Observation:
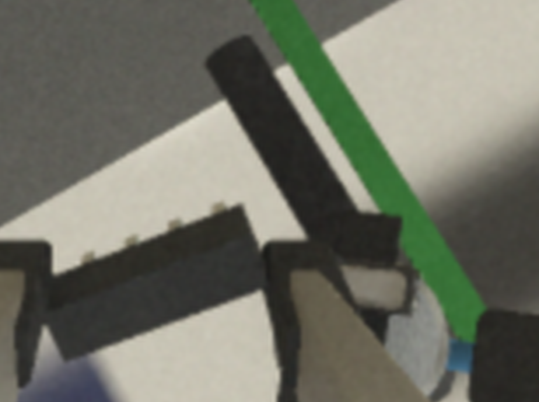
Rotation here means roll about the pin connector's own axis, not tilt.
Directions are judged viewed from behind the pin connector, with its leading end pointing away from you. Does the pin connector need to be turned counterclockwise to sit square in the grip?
no
